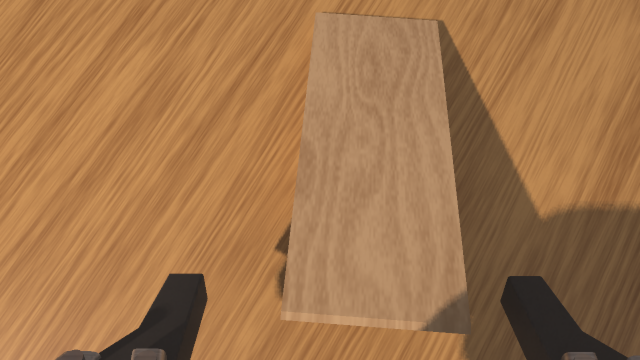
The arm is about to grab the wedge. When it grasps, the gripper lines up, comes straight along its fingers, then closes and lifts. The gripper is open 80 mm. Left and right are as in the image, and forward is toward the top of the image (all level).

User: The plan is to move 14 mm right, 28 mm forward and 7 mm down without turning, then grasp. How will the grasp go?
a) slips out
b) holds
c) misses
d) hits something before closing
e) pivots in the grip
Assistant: b
